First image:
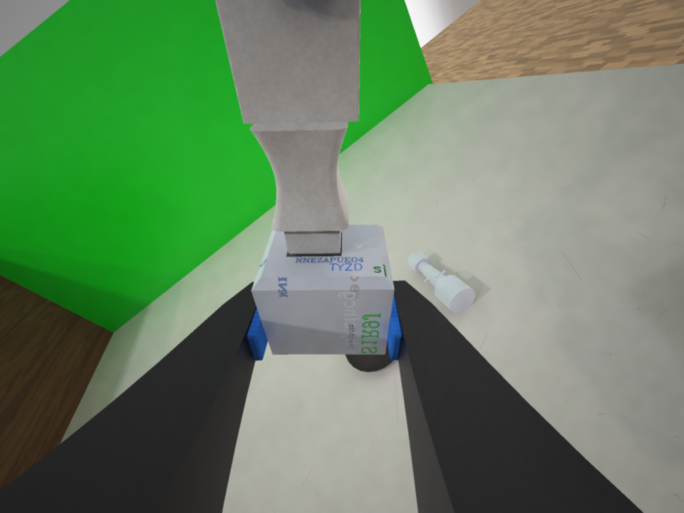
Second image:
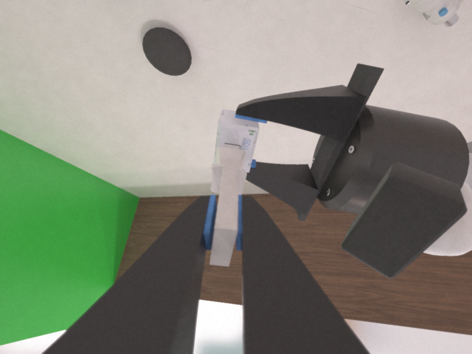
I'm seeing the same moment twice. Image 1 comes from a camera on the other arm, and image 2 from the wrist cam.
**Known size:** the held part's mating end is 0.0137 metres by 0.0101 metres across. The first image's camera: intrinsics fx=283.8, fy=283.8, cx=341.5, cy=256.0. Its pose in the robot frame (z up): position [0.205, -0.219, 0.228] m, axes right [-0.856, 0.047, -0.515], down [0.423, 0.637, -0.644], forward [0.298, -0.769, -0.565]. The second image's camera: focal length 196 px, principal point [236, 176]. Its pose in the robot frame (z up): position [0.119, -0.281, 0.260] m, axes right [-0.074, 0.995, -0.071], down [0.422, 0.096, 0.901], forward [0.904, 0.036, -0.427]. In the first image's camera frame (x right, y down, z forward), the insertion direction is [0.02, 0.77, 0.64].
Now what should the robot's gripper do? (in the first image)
It's lined up and straight, so push it straight in.

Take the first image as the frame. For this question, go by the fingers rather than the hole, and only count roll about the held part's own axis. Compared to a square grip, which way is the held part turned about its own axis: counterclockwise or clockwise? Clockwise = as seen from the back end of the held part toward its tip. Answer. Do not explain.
clockwise

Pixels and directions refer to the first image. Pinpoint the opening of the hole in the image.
[315, 243]

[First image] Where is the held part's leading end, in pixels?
[315, 242]

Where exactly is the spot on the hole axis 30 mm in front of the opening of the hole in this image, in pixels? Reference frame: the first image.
[303, 128]

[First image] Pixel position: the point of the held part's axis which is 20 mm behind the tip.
[308, 173]

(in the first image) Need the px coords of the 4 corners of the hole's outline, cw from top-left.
[292, 232], [342, 231], [341, 256], [286, 256]

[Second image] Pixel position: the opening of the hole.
[231, 153]

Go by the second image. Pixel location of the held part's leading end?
[230, 153]

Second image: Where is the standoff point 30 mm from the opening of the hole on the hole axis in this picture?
[229, 179]

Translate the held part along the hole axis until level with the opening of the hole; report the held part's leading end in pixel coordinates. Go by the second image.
[230, 153]

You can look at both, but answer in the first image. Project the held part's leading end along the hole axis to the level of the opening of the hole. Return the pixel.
[316, 242]

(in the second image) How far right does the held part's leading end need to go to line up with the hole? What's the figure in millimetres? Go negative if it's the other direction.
0.4
